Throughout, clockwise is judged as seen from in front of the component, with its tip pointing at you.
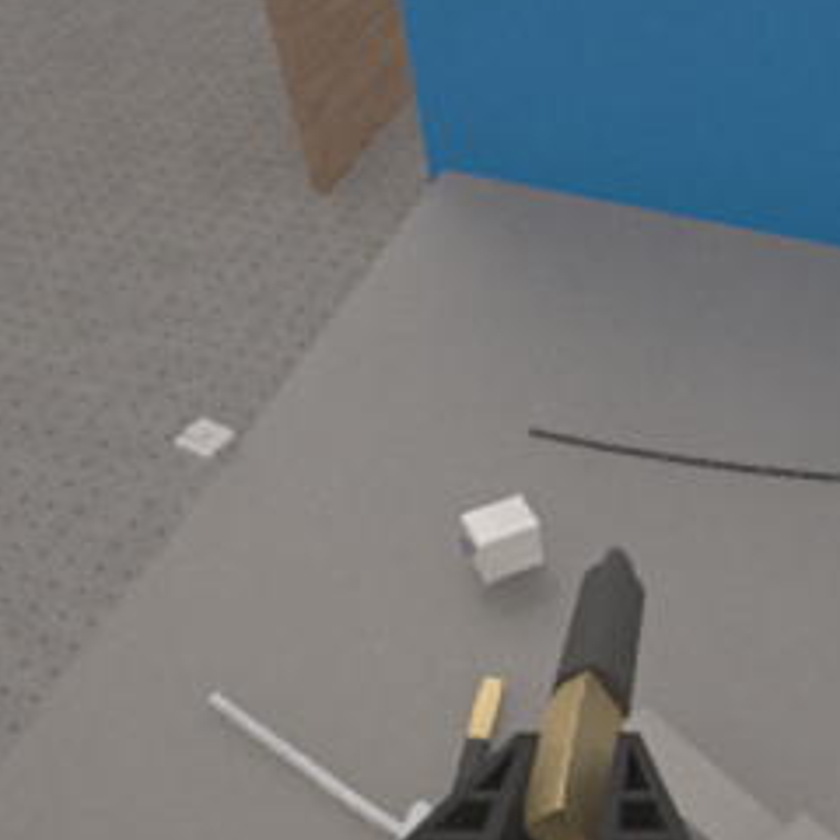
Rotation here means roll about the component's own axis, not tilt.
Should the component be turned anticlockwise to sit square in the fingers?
yes

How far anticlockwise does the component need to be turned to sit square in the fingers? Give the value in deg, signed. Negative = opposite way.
+31.9
